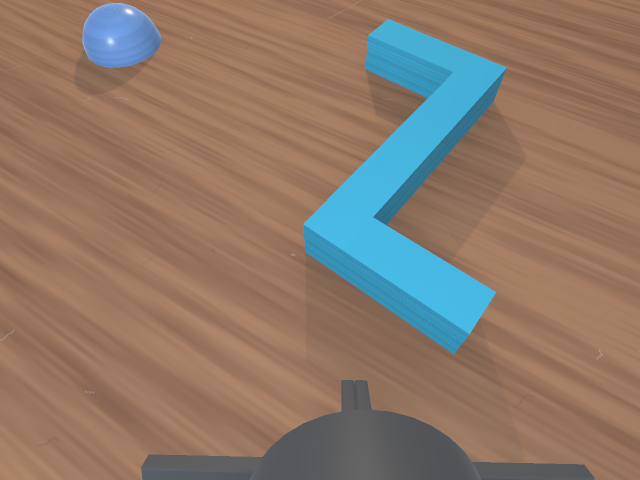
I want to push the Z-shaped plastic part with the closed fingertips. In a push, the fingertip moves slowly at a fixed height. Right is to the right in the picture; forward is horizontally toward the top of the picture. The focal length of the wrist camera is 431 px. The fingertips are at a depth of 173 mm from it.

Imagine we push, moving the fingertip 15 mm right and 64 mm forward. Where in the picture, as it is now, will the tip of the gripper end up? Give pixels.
(378, 257)

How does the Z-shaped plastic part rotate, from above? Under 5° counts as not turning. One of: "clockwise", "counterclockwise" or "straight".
straight
